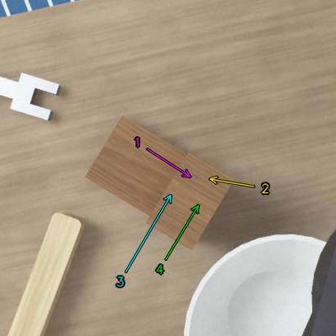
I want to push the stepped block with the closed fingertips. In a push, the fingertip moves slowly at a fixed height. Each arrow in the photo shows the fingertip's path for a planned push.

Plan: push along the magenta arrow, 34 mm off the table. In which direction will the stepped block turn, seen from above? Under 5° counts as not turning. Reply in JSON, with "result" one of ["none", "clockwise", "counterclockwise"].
{"result": "clockwise"}
